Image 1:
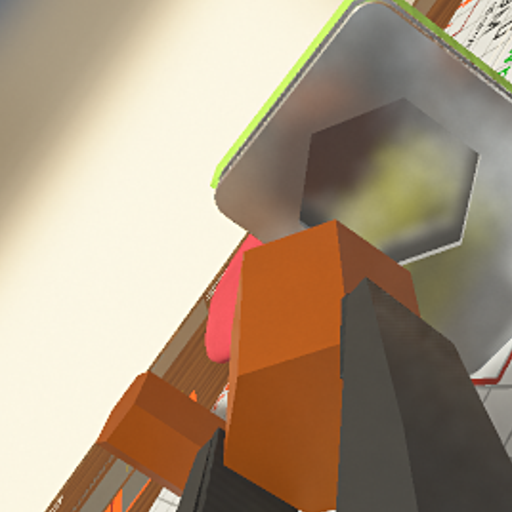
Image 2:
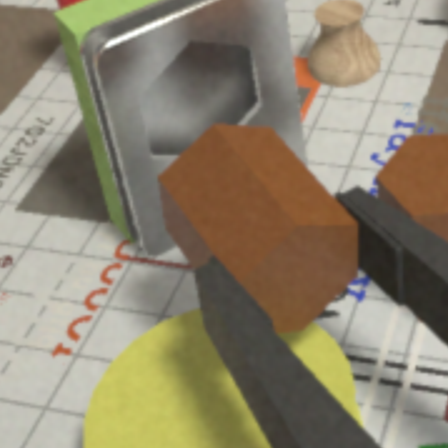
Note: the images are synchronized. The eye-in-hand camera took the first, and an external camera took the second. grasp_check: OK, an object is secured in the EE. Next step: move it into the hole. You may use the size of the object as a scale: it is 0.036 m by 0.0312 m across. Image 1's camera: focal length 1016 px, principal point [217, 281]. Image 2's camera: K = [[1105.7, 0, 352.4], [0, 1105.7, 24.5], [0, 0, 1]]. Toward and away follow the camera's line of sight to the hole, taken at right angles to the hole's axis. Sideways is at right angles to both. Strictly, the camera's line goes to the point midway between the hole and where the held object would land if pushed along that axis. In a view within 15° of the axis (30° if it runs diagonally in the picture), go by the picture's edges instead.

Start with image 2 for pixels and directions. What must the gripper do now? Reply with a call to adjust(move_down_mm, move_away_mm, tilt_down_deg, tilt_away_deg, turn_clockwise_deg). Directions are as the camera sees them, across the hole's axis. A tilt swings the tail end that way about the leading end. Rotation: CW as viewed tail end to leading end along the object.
adjust(-11.2, 11.9, -5, -5, -2)
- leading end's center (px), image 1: [318, 302]
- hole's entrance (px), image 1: [387, 190]
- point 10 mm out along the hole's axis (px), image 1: [389, 207]
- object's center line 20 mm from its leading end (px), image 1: [323, 364]
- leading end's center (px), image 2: [218, 177]
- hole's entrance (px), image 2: [202, 102]
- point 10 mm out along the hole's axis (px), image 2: [220, 118]
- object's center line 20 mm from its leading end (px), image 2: [258, 228]
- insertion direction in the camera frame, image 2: [-0.58, -0.40, 0.71]
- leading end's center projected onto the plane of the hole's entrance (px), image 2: [150, 108]
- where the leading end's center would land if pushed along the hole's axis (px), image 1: [322, 226]

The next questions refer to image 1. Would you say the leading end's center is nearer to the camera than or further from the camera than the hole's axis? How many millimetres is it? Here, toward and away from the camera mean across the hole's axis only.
8.1 mm further
